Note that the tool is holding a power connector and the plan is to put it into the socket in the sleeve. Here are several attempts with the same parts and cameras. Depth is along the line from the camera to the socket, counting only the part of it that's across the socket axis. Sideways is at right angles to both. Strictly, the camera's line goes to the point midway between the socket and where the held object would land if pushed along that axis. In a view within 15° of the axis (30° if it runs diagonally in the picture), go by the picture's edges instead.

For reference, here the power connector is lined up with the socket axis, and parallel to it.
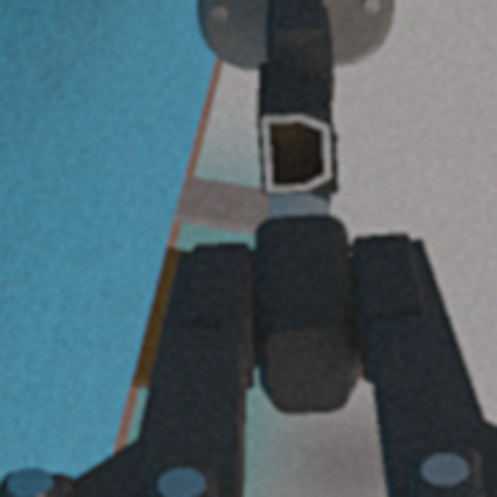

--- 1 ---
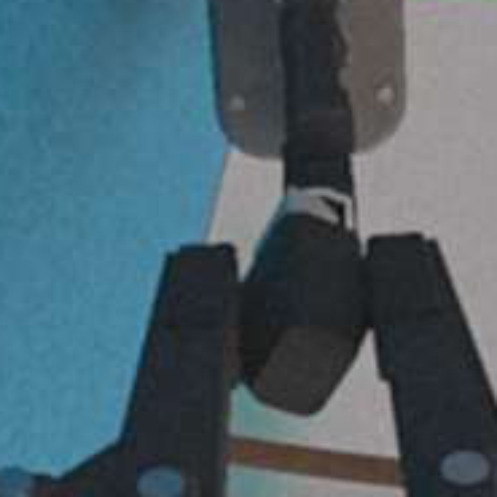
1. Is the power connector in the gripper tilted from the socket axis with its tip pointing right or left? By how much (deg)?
0.4° right
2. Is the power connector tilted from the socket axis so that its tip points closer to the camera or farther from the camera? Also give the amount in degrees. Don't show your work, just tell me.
5.7° closer
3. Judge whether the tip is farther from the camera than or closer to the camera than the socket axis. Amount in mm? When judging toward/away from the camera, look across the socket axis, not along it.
13 mm closer
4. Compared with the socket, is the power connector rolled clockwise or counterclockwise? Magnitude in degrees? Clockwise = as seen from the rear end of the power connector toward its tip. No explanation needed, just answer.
29.3° clockwise

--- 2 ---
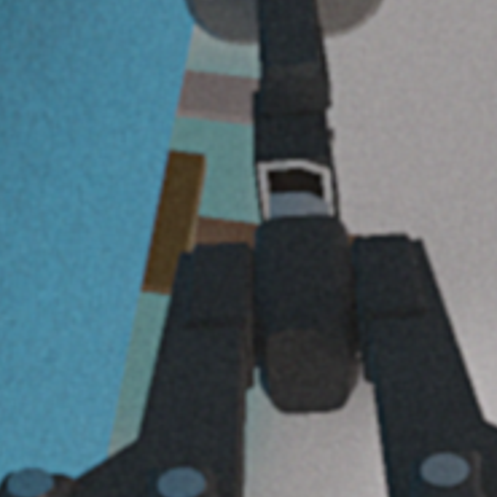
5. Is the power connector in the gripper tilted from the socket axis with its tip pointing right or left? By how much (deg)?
1.1° right
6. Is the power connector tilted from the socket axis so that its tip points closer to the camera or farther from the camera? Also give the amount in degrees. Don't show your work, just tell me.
6.6° farther
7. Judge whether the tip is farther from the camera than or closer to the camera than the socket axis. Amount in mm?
5 mm closer
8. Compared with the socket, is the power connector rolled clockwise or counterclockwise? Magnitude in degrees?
1.8° clockwise

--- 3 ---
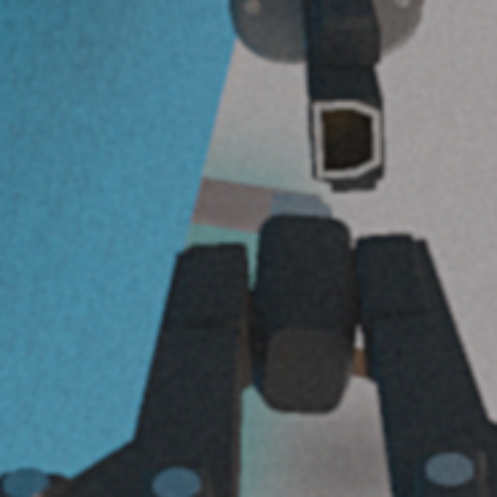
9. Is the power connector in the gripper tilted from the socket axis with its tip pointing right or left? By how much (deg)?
0.1° right
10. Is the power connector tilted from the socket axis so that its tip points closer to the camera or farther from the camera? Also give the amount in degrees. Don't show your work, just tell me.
0.0°
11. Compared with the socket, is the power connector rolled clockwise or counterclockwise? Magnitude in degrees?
8.3° clockwise

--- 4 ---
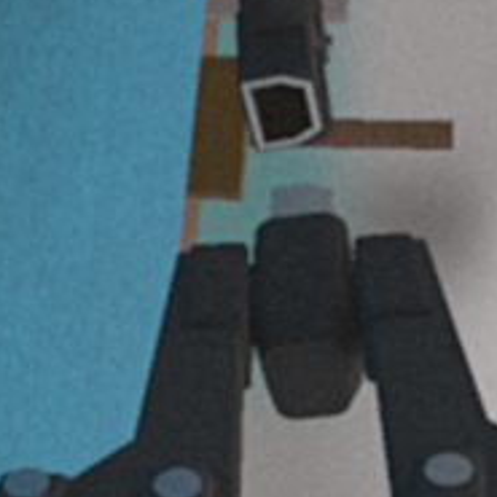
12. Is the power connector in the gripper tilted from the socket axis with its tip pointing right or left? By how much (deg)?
3.8° right
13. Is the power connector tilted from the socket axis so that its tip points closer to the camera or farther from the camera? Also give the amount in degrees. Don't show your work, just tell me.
5.5° farther
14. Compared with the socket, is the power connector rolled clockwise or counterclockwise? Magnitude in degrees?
1.4° clockwise

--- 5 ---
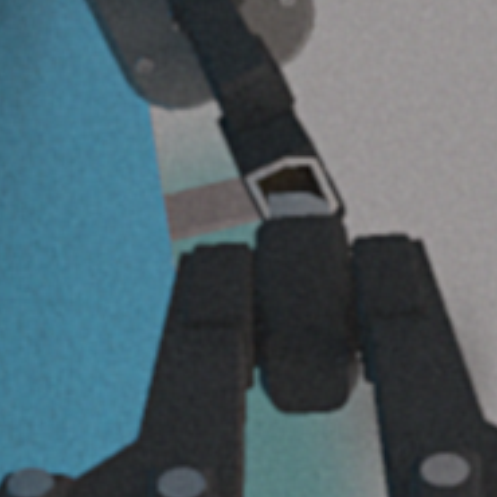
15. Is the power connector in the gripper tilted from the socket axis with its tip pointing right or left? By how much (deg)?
12.0° right
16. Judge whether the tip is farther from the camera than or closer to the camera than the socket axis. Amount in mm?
2 mm closer
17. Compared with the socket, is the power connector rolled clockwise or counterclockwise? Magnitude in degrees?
19.4° clockwise

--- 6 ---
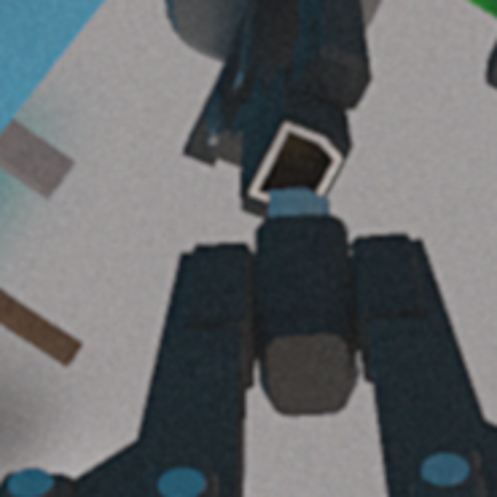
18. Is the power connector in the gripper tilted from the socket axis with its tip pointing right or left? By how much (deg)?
0.1° right
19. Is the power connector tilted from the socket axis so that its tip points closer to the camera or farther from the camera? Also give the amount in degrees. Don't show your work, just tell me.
2.6° closer
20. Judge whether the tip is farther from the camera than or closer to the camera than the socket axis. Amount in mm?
0 mm
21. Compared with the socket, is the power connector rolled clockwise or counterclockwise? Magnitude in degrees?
27.7° counterclockwise

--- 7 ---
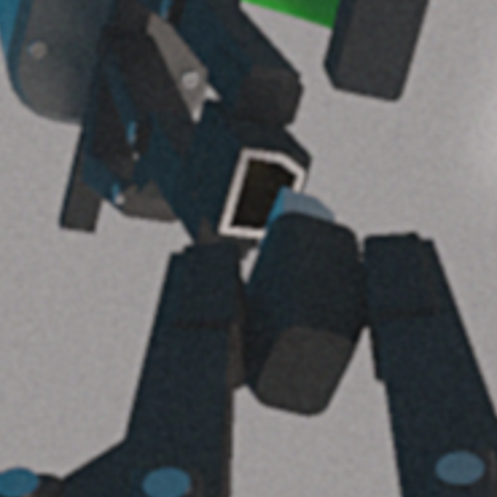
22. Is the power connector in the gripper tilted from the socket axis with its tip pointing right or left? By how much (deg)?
17.4° right
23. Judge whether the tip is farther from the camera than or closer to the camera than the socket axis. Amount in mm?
1 mm farther
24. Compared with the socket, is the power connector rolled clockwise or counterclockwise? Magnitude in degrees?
2.2° clockwise
